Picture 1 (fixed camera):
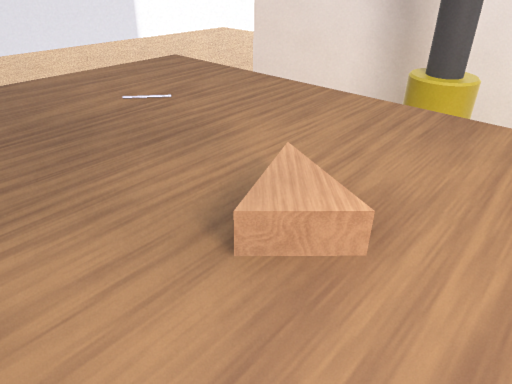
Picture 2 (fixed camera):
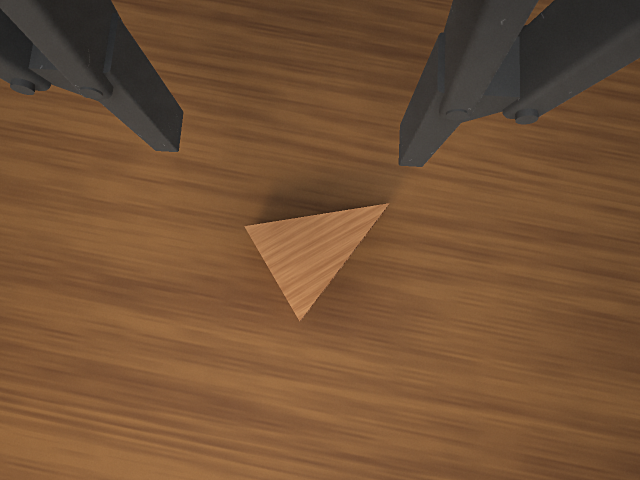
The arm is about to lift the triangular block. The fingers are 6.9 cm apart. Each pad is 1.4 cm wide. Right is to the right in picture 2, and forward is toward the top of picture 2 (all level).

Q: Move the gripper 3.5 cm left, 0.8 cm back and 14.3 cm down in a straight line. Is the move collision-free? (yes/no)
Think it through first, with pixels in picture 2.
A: Path of the gripper's tip: [289, 137] to [248, 238]
Height above the table: 20.3 cm to 6.0 cm
Nothing is in the way.
Answer: yes
